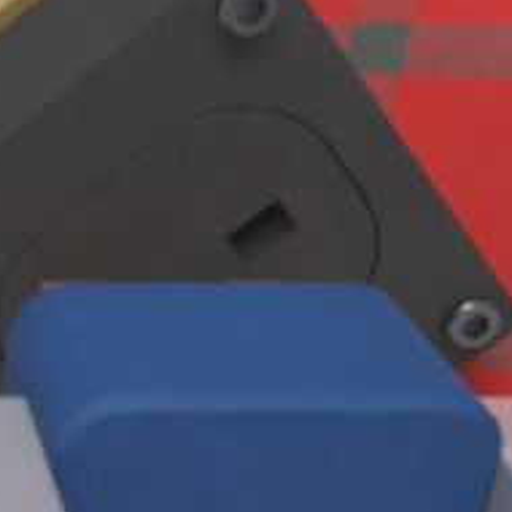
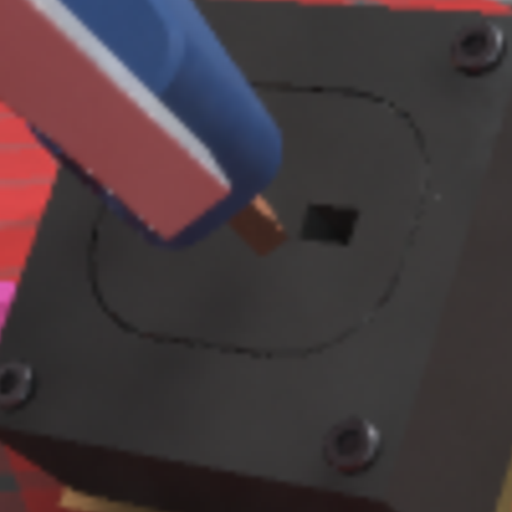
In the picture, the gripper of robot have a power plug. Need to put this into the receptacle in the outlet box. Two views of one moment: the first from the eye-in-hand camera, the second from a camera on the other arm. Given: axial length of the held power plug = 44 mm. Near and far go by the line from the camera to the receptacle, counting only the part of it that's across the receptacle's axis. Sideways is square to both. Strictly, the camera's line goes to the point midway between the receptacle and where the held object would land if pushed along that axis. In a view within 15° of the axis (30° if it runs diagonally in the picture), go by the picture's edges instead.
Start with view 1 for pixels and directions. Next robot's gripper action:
Twist the power plug 41° counterclockwise, as seen from its tail end. Shift the power plug 3.1 mm right and 3.5 mm away from the camera. Then push it straight in.
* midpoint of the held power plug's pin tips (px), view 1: (157, 295)
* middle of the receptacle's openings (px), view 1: (184, 289)
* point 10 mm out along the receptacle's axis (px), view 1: (211, 326)
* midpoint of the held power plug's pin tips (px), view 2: (229, 174)
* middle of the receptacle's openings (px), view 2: (252, 215)
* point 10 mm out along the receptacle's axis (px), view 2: (216, 181)
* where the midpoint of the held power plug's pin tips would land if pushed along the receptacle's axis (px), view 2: (241, 186)
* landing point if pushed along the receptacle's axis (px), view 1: (148, 283)
